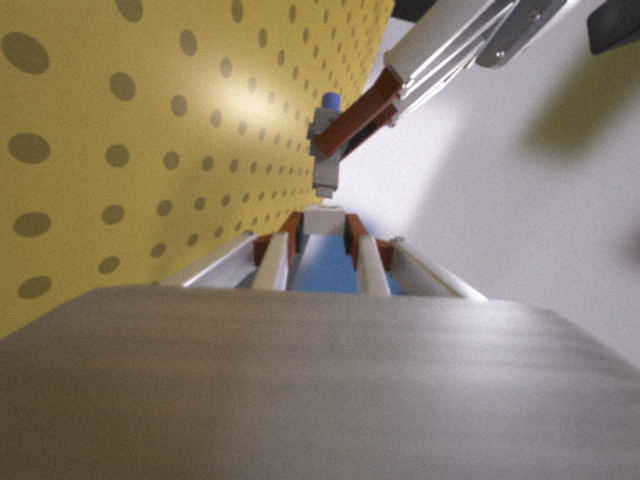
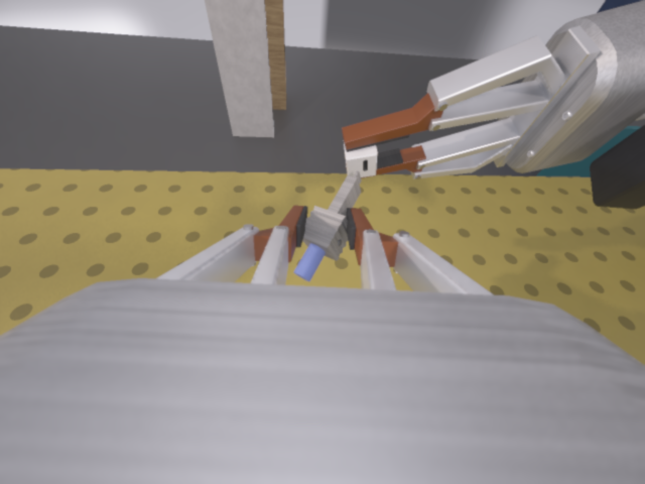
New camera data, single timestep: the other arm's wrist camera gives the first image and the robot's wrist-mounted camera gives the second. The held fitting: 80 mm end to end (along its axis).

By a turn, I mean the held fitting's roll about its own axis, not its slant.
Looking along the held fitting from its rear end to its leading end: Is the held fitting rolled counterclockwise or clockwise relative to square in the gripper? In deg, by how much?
19° counterclockwise

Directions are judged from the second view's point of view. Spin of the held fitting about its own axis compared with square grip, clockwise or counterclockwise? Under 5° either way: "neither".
counterclockwise

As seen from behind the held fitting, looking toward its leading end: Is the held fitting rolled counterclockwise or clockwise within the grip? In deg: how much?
19° counterclockwise
